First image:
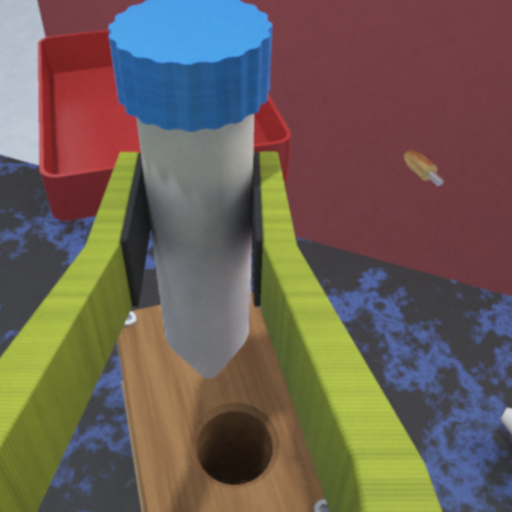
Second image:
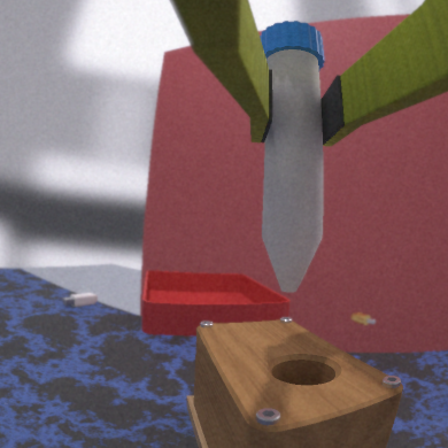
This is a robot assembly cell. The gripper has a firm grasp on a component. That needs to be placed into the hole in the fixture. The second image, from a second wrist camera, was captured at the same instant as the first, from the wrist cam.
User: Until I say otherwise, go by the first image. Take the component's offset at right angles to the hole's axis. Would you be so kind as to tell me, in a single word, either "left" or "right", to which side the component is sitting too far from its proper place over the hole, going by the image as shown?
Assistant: left
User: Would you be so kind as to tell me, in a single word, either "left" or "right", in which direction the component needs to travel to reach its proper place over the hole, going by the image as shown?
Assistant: right
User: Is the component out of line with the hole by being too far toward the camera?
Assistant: No
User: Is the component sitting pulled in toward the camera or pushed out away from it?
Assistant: Pushed out away from the camera, 7.2 mm.
